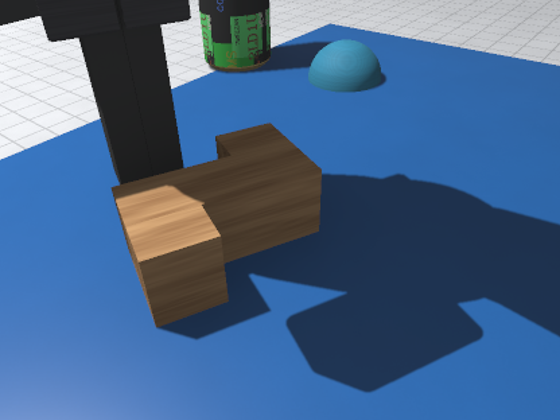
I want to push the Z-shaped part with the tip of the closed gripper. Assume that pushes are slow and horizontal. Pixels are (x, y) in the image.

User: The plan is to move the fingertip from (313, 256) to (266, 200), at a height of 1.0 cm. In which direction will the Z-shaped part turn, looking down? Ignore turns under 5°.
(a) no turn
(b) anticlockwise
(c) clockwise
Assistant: b
